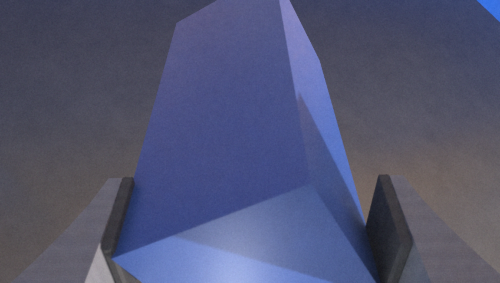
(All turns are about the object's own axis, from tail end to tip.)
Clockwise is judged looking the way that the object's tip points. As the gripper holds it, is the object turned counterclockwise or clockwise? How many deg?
Counterclockwise, 27.8°
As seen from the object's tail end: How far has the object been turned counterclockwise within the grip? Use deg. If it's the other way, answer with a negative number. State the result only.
27.8
